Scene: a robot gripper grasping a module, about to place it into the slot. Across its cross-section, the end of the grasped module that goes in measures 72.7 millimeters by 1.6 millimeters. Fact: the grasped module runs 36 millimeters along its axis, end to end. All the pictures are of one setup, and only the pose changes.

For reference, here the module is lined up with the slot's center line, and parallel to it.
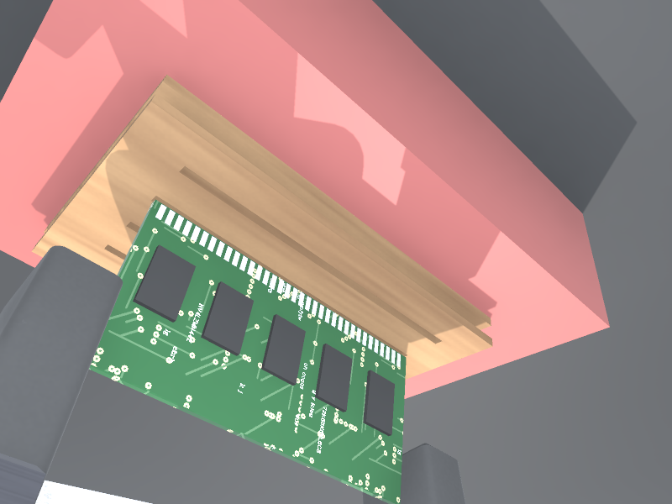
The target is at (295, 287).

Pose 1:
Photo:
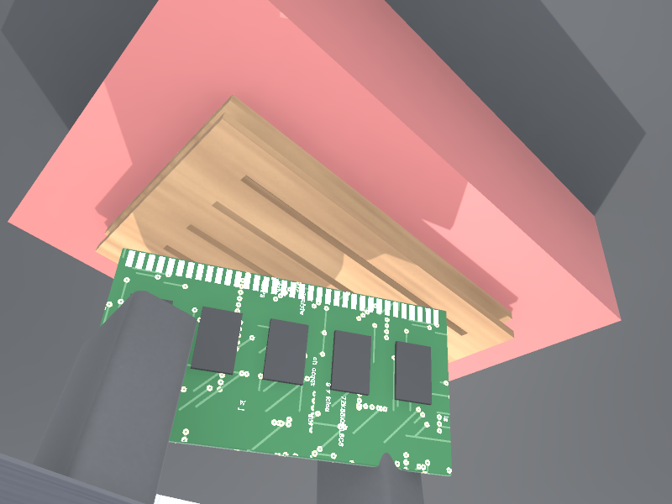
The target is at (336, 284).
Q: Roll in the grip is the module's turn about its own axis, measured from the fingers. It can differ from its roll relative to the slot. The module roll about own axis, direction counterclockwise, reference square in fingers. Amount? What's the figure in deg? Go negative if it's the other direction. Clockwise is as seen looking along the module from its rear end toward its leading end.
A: 24

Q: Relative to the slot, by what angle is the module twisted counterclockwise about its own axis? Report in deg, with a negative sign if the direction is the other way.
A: 24

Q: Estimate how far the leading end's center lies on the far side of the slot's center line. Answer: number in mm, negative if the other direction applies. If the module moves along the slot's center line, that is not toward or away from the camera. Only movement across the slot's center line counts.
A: -11.9
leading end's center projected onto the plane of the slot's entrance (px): (302, 246)
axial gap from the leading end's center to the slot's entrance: 10.7 mm

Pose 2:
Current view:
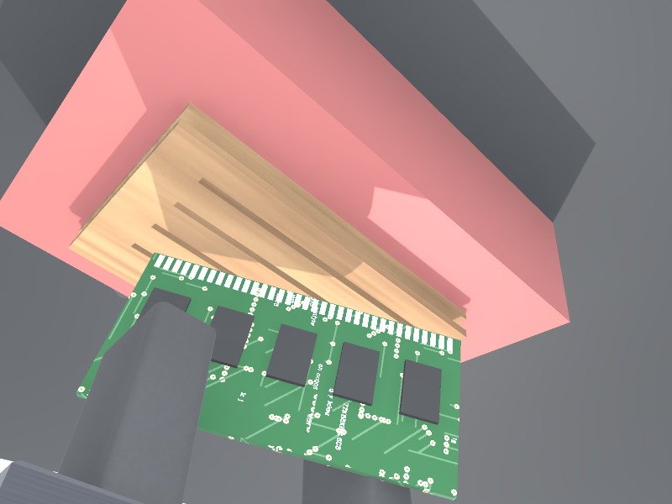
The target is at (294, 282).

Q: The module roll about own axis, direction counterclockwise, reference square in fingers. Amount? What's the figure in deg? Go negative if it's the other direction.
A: 30

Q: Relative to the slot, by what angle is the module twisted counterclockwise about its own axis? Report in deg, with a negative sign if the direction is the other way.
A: 30

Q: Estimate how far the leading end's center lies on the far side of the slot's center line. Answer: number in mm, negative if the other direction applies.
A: -13.0
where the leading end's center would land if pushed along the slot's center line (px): (318, 254)
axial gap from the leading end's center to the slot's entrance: 13.5 mm

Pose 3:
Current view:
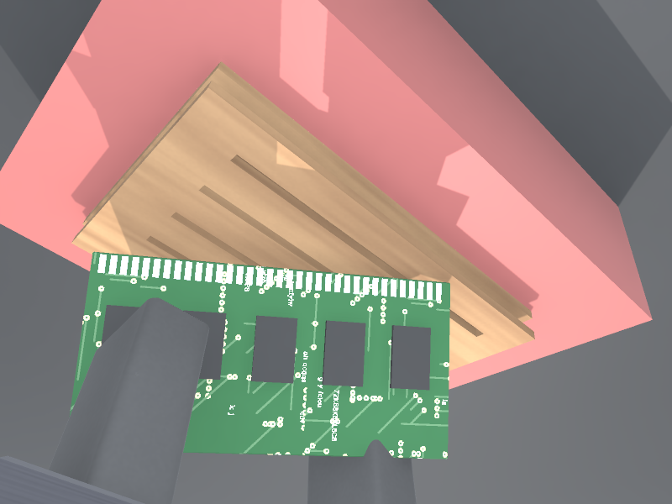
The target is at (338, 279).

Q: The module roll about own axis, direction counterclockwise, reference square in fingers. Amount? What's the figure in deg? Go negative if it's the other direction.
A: 24

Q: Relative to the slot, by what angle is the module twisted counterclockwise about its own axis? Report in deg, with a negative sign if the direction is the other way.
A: 28

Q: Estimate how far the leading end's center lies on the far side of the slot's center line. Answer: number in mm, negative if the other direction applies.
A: -8.5
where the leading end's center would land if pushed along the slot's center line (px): (287, 244)
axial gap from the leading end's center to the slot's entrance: 6.6 mm

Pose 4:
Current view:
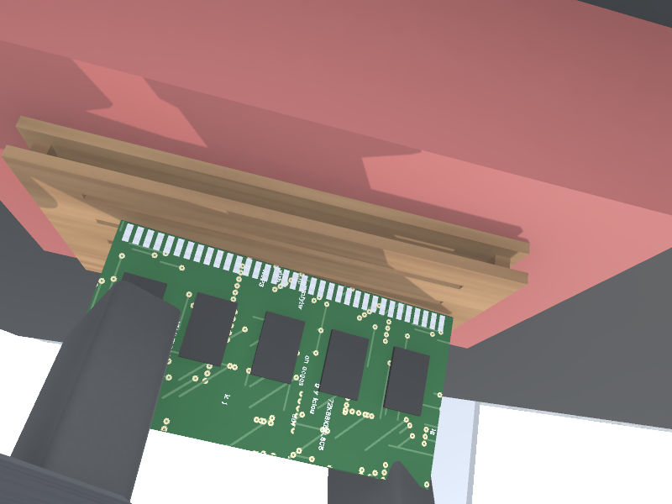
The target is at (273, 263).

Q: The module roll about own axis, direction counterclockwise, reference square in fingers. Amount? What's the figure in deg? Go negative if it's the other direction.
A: 20

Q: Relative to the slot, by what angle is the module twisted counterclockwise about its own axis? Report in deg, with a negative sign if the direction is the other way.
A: -8

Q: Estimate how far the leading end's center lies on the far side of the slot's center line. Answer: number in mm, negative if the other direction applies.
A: 1.0
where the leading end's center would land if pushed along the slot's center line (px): (297, 270)
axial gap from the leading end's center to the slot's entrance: 0.4 mm

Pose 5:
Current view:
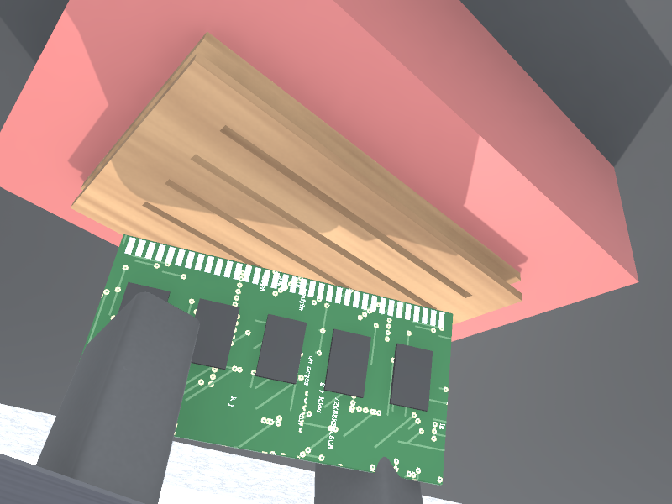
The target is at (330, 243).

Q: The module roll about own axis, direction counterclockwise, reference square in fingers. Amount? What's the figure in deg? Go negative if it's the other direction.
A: 24

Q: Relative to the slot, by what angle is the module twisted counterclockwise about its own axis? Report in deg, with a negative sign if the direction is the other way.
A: 25

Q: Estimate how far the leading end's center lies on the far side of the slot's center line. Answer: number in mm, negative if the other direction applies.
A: -1.9
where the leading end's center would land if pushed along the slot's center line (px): (305, 234)
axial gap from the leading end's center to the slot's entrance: 11.6 mm

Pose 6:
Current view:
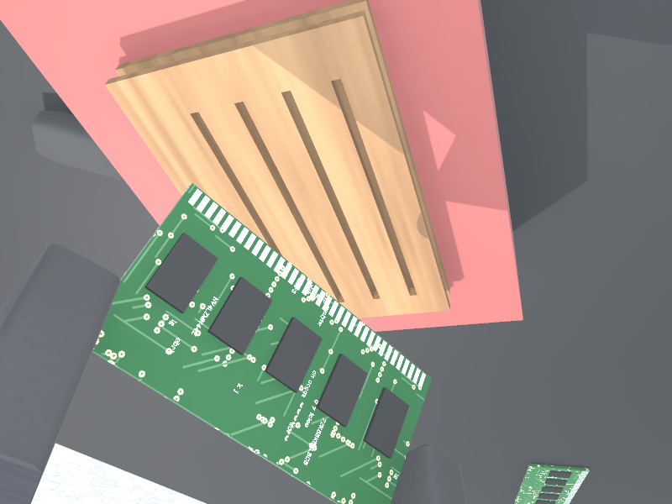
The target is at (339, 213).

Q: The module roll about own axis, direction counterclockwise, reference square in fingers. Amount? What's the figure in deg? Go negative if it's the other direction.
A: 1

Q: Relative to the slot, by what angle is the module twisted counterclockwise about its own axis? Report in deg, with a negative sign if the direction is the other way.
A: 29

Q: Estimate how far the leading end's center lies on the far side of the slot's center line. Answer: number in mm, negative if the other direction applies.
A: -2.8
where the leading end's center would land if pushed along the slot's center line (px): (337, 205)
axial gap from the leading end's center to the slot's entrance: 27.2 mm

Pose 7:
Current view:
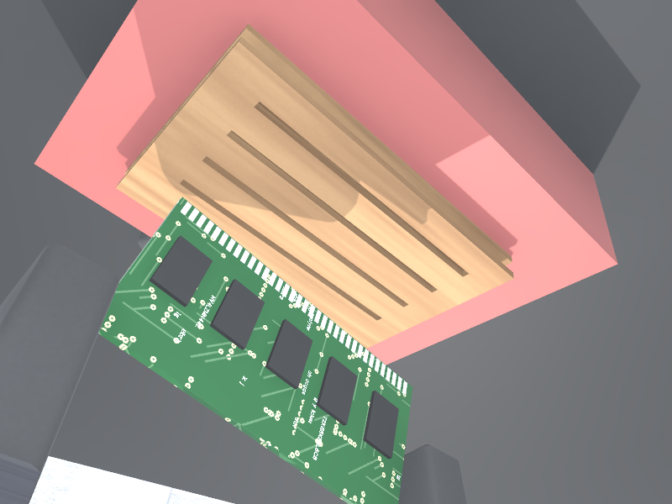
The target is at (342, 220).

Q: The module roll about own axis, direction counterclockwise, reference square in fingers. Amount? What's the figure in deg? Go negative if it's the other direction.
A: 0

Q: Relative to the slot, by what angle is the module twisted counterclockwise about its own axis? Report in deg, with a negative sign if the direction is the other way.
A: -1

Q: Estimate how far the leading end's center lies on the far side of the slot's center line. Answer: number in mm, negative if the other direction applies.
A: 1.6
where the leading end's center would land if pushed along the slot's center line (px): (324, 220)
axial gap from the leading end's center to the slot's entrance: 27.2 mm
